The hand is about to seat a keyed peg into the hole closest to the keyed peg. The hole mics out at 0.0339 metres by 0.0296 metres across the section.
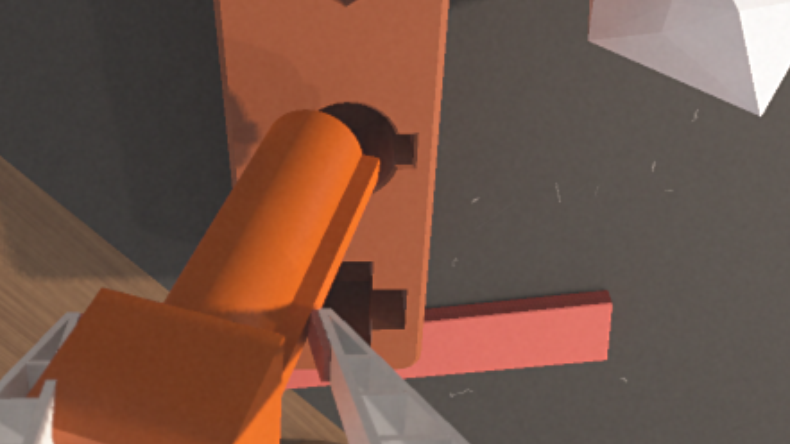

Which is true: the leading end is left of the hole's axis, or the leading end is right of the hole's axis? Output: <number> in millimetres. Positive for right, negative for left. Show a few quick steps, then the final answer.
Leading end at [314, 152], hole at [345, 152]
Gap along the axis ≈ 14.7 mm
Pushed straight in, it lands at [316, 126]
Its miss has a component of 30.4 px left
Scale that way ≈ 3.57 px/mm
Offset = 30.4 / 3.57 = 8.5 mm
Answer: -8.5

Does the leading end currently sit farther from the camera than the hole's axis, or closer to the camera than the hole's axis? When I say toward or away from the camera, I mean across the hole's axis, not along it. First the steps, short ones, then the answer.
Leading end at [314, 152], hole at [345, 152]
Gap along the axis ≈ 14.7 mm
Pushed straight in, it lands at [316, 126]
Its miss has a component of 26.6 px closer to the camera
Scale that way ≈ 3.23 px/mm
Offset = 26.6 / 3.23 = 8.2 mm
Answer: Closer

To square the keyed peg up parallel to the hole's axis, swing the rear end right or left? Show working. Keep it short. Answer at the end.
Leading end at [314, 152]
50 mm back along its center line: [250, 273]
If it were straight, that would be at [309, 265]
The difference has a component of 59.6 px left
At about 4.37 px/mm, that's 59.6 / 4.37 = 13.6 mm
Its rear end leans asin(13.6 / 50) = 16° that way, so its leading end points right
Answer: Right

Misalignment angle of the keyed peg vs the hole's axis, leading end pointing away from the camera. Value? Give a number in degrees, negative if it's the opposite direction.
-5

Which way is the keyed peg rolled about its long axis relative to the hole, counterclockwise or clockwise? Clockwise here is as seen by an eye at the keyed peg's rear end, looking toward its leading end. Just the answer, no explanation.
Clockwise
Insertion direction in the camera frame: [0.07, -0.69, 0.72]
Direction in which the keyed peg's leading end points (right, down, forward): [0.33, -0.71, 0.62]
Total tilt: 16°
